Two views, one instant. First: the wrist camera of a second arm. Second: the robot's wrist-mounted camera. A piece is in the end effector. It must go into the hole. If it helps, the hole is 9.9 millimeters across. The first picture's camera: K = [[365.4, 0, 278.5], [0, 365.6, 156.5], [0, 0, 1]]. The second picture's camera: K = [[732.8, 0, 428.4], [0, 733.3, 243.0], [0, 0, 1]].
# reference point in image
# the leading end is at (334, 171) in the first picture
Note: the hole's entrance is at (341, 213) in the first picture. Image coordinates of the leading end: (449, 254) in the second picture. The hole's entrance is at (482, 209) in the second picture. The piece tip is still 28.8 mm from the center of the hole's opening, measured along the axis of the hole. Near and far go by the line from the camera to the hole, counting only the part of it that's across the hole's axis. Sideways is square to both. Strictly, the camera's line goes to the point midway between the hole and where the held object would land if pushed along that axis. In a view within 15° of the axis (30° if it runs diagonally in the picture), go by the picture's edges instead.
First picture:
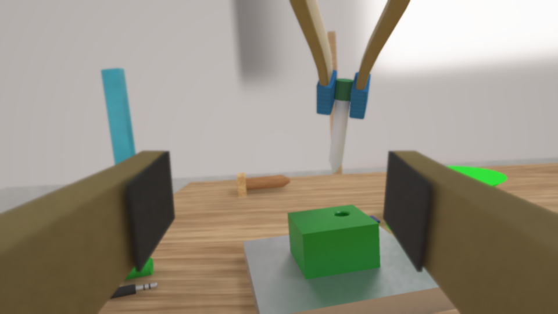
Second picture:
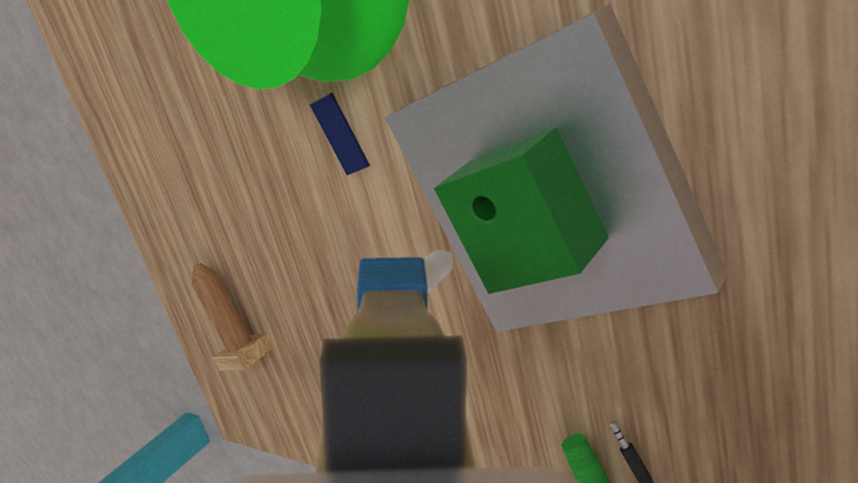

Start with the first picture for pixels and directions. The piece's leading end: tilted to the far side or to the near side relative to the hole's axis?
Far side
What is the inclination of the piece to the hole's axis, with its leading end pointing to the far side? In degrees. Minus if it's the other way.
12
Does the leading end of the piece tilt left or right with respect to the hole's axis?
Left
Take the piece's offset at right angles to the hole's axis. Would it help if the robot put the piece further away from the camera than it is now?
Yes
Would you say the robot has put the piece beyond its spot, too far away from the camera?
No
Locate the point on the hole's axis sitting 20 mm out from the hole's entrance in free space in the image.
(340, 184)
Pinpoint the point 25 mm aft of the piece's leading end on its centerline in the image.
(338, 134)
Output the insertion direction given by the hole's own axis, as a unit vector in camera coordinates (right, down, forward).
[0.07, 0.98, 0.16]
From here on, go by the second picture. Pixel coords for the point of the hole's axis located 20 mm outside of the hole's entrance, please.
(454, 233)
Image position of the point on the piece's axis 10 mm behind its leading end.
(438, 264)
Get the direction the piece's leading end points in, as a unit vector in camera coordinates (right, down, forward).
[0.38, -0.32, 0.87]
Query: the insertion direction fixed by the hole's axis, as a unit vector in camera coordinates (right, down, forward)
[0.54, -0.45, 0.71]
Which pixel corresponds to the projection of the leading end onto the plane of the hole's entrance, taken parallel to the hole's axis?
(489, 218)
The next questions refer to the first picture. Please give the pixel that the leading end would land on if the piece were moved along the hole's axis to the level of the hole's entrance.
(336, 214)
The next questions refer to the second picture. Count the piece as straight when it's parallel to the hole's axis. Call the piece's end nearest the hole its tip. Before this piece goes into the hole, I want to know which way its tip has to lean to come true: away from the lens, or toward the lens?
Toward the lens
